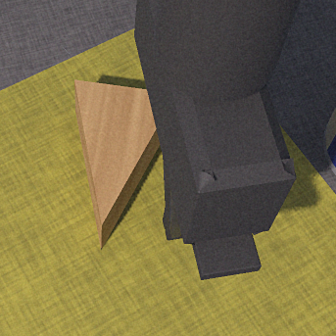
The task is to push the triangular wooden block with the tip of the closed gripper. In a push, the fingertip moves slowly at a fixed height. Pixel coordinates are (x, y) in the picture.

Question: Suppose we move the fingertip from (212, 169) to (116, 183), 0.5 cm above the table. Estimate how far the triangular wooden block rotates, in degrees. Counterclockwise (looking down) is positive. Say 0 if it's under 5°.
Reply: -25
